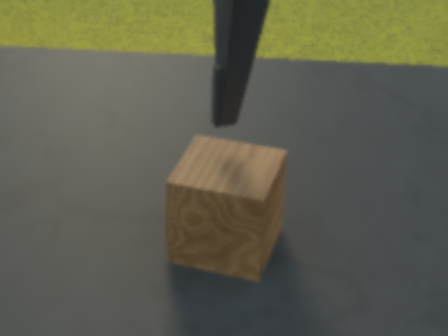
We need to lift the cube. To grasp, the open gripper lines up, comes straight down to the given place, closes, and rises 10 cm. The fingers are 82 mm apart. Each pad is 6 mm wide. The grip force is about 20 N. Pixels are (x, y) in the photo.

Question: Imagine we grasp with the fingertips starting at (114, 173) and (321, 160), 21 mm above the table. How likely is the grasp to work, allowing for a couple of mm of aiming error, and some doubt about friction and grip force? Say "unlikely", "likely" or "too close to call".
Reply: unlikely
